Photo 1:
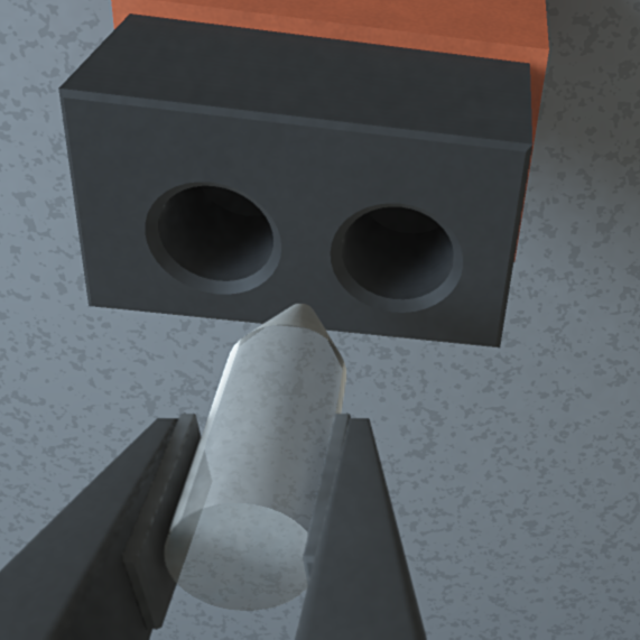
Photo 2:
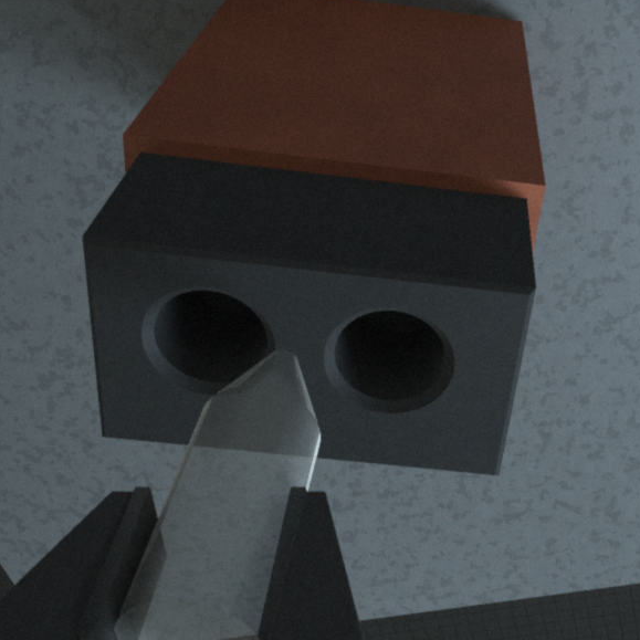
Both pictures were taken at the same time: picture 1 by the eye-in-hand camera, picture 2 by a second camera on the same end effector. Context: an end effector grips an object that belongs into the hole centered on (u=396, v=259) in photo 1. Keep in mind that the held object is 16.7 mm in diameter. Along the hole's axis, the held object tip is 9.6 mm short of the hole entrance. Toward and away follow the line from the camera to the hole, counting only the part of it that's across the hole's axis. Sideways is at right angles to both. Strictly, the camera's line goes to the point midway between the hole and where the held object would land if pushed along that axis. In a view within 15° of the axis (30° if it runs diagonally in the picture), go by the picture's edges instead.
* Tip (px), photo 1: (301, 314)
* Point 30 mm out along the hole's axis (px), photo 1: (373, 385)
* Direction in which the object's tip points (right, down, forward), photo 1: [-0.06, -0.48, 0.87]
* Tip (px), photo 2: (283, 360)
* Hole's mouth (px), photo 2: (208, 343)
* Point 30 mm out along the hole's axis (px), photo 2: (158, 471)
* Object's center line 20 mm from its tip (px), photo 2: (252, 456)
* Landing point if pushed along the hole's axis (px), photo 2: (293, 324)
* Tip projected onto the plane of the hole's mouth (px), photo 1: (312, 278)
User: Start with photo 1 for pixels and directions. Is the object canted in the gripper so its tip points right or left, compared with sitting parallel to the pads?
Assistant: Left
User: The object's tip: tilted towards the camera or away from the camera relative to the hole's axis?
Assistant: Away
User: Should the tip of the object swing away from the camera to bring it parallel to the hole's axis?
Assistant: No
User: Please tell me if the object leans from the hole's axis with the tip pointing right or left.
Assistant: Left
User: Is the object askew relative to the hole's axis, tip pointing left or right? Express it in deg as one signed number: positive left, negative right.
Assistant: 2
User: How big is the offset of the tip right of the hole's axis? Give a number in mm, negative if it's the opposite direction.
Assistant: -12.4
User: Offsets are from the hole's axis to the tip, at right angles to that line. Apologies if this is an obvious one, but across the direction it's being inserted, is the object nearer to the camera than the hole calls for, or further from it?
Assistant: further
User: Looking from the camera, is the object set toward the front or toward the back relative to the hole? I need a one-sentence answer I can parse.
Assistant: It is set toward the back.
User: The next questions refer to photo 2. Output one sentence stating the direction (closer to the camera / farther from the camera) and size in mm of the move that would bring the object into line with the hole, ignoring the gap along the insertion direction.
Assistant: Move it 8.6 mm farther from the camera.
